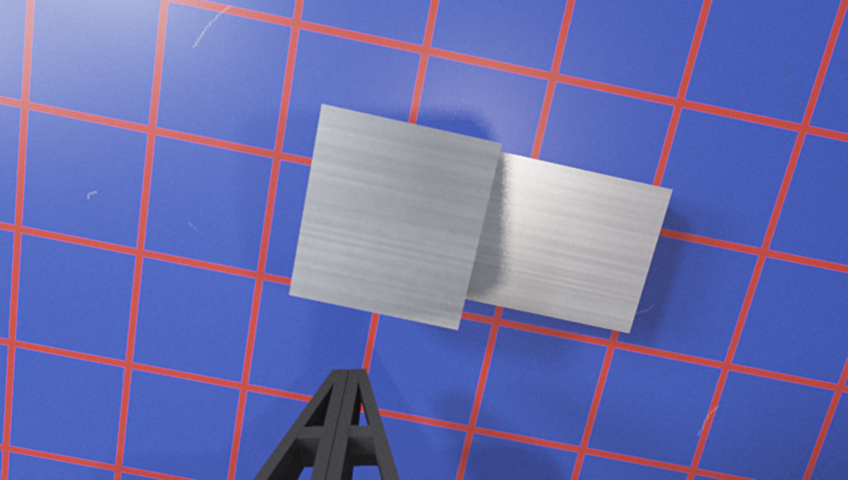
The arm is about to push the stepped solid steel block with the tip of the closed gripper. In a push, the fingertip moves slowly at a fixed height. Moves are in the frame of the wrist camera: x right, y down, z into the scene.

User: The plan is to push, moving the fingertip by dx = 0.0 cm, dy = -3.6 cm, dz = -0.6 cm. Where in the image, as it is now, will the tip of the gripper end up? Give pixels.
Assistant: (348, 232)

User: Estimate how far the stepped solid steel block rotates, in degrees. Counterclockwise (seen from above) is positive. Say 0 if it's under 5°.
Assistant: -19

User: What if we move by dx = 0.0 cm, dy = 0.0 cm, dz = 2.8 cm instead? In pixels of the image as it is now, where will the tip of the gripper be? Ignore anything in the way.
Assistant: (365, 351)

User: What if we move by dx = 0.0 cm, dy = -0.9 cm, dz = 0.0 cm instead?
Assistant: (350, 341)

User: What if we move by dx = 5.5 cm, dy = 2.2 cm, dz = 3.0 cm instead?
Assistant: (544, 421)

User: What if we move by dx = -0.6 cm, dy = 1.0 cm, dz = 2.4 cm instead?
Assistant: (342, 388)

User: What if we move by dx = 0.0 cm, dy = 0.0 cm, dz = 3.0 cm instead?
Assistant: (366, 349)

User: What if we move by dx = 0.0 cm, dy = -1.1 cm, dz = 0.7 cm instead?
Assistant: (357, 327)
